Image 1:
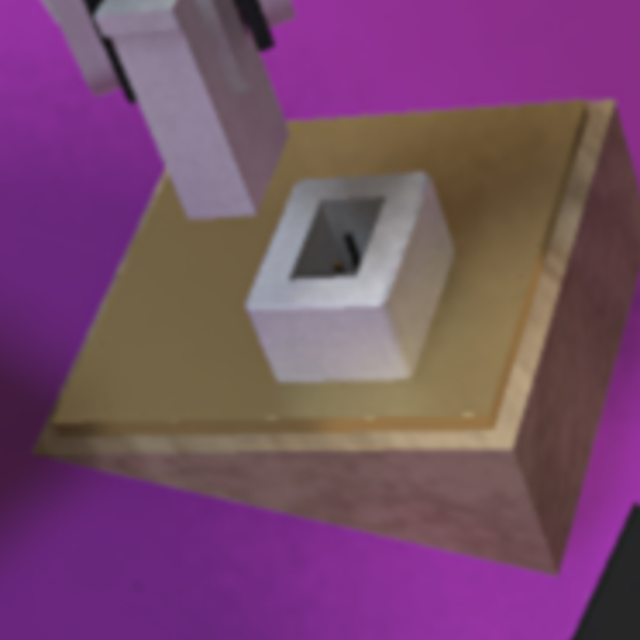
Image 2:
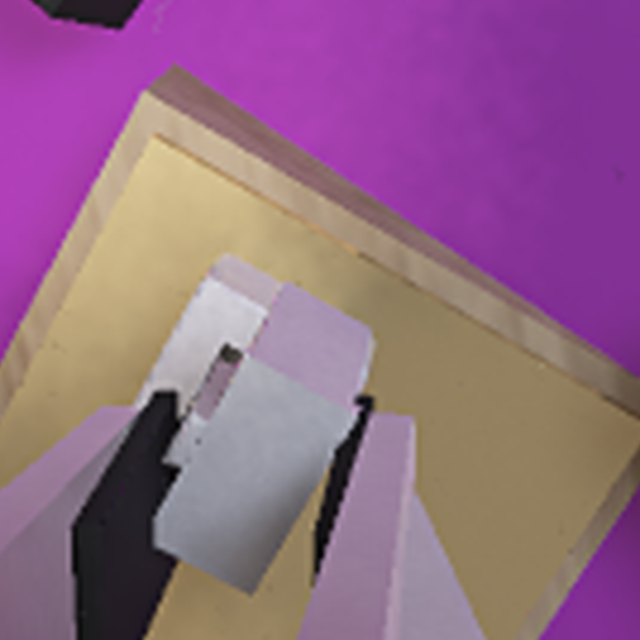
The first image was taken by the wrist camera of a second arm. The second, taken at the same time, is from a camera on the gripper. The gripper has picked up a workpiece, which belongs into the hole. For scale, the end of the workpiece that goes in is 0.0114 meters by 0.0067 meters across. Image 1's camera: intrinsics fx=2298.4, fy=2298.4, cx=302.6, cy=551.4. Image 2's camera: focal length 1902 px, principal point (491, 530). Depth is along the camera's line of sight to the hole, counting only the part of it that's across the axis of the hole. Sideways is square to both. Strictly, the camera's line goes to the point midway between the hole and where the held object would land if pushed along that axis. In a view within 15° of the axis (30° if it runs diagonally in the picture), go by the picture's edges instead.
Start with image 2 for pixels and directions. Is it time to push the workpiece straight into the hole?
Not yet. Shift the workpiece 2.5 mm to the left and 11.2 mm further from the camera. Then slide it straight in.

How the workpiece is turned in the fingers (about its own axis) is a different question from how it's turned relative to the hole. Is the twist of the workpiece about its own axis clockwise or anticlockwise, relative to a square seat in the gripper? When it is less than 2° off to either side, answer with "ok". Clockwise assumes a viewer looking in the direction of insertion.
clockwise

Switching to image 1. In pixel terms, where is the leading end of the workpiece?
(240, 178)

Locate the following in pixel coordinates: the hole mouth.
(338, 237)

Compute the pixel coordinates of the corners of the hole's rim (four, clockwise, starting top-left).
(320, 200), (386, 196), (356, 276), (288, 279)

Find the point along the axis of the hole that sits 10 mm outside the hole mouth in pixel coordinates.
(308, 159)

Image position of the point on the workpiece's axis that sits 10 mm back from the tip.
(205, 90)

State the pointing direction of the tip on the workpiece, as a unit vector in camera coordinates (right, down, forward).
[0.29, 0.66, 0.69]

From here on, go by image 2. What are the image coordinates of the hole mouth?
(229, 427)

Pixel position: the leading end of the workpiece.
(289, 373)

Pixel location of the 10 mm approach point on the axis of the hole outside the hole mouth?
(212, 466)

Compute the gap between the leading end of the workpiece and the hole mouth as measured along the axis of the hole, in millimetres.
17.3

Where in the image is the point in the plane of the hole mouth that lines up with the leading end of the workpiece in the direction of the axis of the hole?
(312, 314)

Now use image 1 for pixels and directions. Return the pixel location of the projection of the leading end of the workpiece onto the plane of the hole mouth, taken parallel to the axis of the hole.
(296, 316)

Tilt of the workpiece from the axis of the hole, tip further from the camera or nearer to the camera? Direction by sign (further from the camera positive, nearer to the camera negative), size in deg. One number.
0.0
